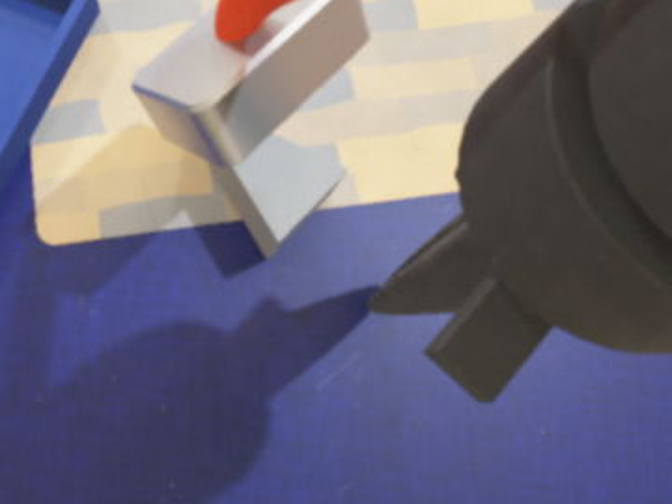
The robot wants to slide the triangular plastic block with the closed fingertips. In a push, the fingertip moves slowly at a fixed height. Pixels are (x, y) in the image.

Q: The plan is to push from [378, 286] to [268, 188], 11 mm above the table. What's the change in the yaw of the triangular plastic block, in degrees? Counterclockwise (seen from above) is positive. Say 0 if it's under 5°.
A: 0
